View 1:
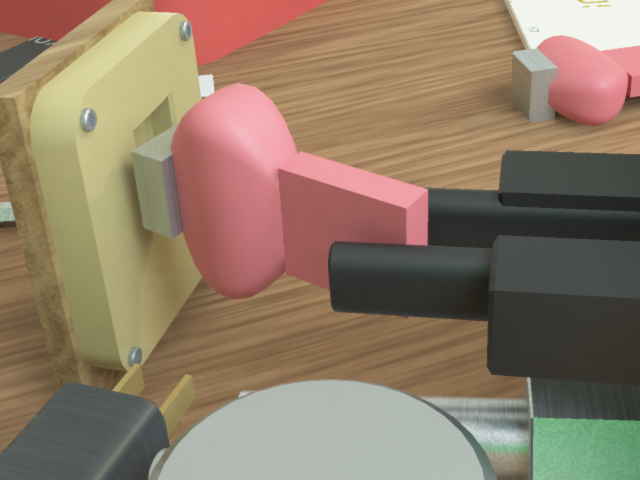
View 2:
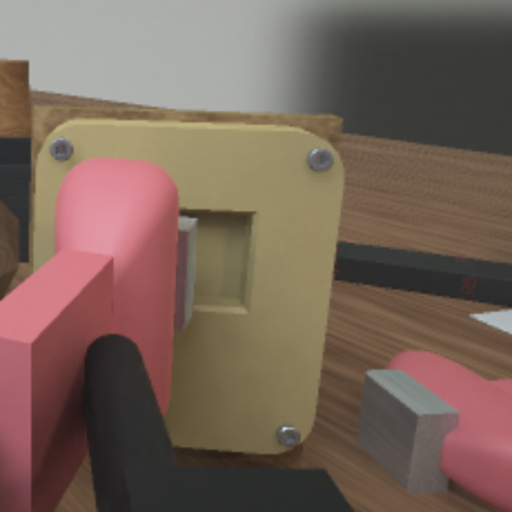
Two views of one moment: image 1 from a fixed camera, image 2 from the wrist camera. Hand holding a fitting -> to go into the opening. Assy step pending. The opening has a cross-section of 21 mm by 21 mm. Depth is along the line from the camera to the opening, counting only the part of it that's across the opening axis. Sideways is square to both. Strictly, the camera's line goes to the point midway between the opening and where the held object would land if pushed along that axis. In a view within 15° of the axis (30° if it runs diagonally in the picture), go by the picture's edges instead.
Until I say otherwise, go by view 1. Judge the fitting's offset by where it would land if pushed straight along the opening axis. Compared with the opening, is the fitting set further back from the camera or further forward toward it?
Further forward
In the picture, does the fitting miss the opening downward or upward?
It misses downward in the picture.
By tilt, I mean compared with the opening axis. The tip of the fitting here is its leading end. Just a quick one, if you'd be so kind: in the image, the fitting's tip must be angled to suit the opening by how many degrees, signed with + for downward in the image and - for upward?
+11°
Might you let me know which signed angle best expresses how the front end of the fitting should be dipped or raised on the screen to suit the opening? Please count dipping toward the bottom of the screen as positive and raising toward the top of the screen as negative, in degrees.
+11°
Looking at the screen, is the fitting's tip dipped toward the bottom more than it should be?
No
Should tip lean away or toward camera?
toward
